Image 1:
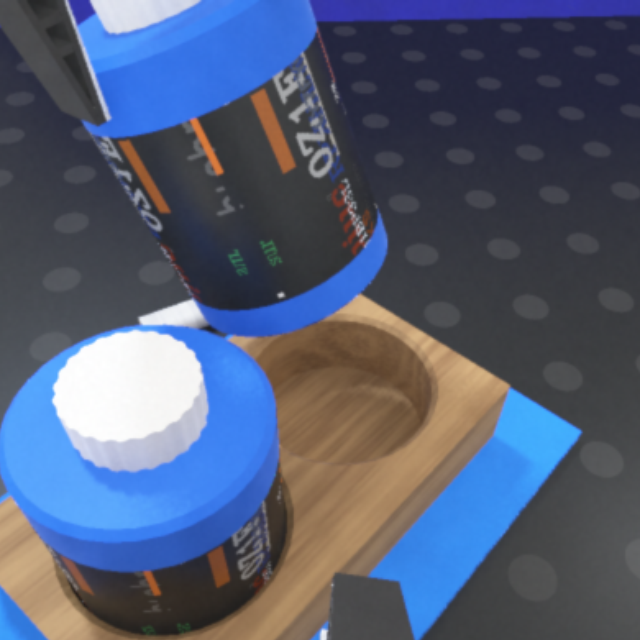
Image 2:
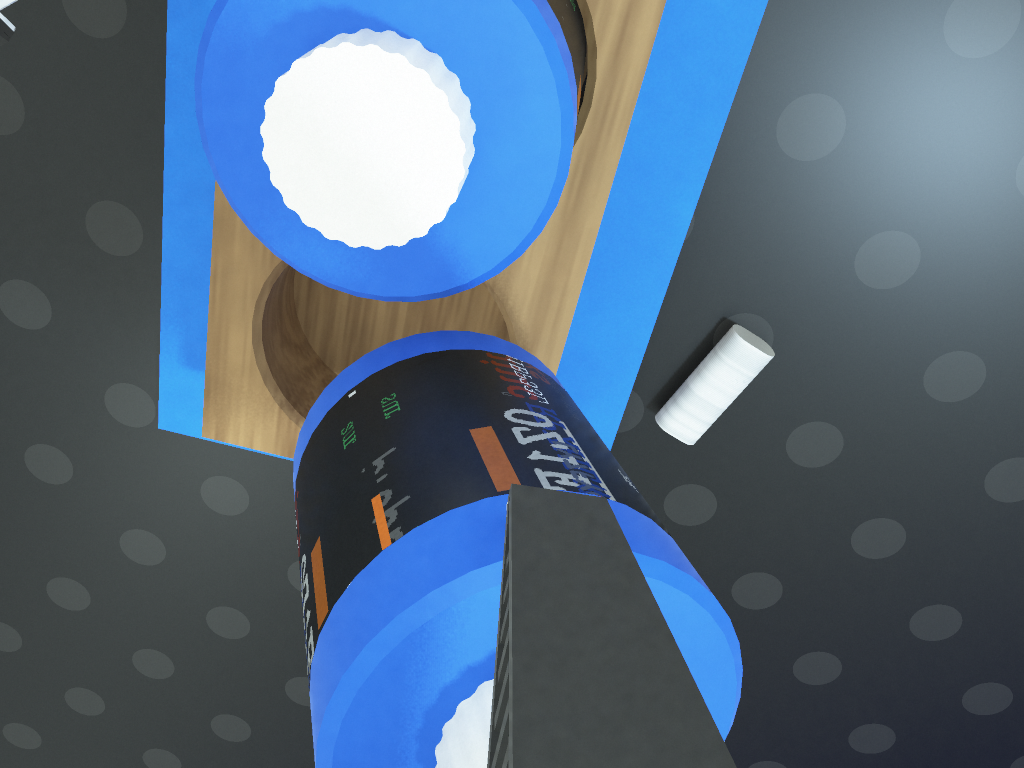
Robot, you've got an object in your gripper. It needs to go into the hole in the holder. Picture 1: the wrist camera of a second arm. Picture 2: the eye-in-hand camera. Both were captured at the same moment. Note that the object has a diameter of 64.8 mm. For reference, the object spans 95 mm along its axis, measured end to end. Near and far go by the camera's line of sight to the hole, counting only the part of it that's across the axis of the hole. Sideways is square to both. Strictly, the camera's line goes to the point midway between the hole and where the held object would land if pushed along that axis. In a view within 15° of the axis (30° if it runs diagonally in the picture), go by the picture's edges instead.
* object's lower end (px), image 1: (293, 272)
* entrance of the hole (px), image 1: (339, 382)
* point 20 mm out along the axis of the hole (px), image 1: (341, 343)
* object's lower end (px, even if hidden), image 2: (440, 460)
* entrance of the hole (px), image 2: (384, 355)
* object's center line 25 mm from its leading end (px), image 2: (462, 521)
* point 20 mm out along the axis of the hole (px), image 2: (366, 395)
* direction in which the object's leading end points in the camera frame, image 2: [-0.25, -0.42, 0.87]
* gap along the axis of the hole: 38.2 mm
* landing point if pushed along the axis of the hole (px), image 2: (464, 376)
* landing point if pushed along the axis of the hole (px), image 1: (296, 351)

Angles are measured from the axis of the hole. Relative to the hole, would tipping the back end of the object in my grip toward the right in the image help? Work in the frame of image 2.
No

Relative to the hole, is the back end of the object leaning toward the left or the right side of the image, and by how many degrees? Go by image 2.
Toward the right side, 17 degrees

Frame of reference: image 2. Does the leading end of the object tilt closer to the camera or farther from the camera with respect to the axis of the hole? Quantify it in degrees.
12° farther

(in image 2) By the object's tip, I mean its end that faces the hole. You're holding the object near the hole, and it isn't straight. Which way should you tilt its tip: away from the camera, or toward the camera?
toward

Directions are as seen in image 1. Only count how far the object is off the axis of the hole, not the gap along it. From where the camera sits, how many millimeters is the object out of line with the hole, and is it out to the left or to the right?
15.8 mm, to the left

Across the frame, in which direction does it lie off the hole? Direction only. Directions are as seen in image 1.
left

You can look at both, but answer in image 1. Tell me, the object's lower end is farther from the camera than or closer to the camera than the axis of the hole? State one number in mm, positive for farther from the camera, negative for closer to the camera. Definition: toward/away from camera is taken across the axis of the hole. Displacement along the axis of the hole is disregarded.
+14.7

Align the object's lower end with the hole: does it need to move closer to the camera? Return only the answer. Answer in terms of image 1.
yes
